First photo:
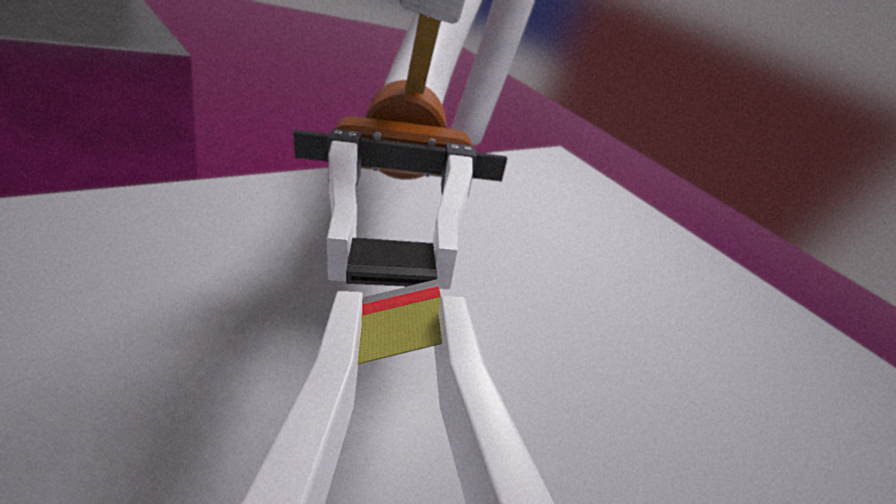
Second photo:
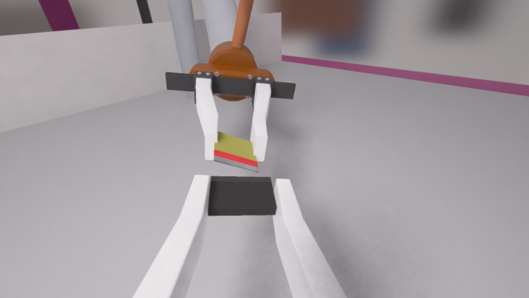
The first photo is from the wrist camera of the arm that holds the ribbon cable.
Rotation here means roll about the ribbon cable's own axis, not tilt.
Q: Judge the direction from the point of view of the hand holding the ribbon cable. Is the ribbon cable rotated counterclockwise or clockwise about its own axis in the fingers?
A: counterclockwise
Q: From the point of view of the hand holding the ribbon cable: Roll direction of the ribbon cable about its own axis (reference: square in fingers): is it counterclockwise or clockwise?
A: counterclockwise
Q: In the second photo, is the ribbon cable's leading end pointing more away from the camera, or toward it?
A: toward
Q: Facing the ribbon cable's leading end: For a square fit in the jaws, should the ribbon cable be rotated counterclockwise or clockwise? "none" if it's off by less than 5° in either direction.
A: counterclockwise
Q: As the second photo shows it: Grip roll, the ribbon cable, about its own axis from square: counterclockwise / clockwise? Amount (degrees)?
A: clockwise, 19.2°
